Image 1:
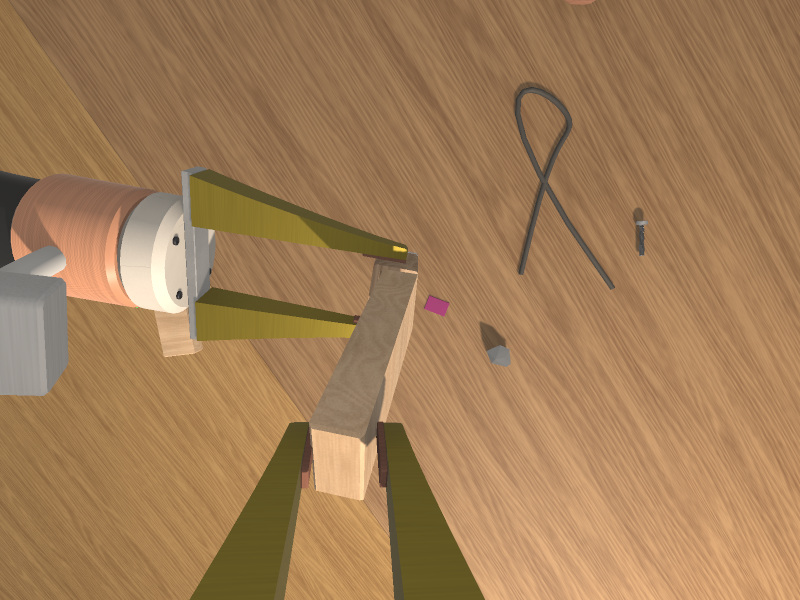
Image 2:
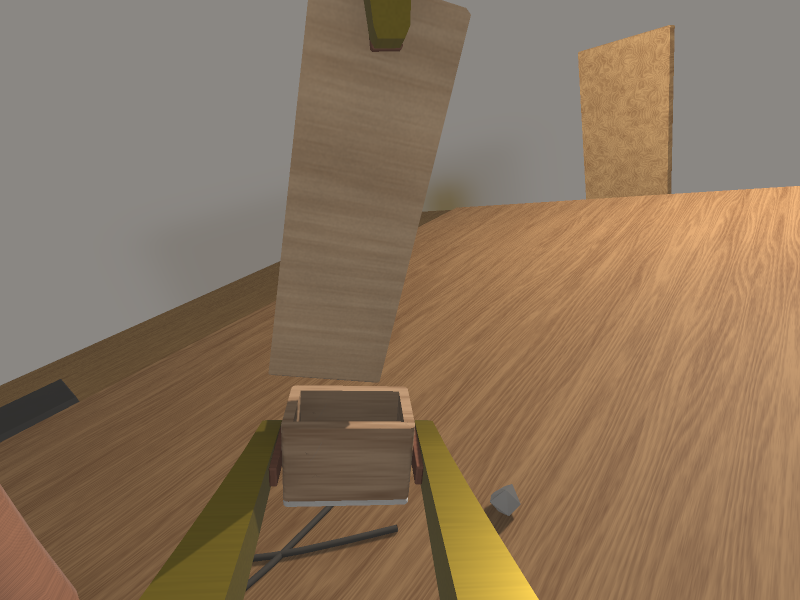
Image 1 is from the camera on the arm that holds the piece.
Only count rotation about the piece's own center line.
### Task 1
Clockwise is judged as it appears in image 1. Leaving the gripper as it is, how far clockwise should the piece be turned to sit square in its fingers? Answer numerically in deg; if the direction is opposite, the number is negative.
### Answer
2
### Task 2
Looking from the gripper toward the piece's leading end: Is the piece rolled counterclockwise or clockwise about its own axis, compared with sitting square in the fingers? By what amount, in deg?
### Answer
2 deg counterclockwise
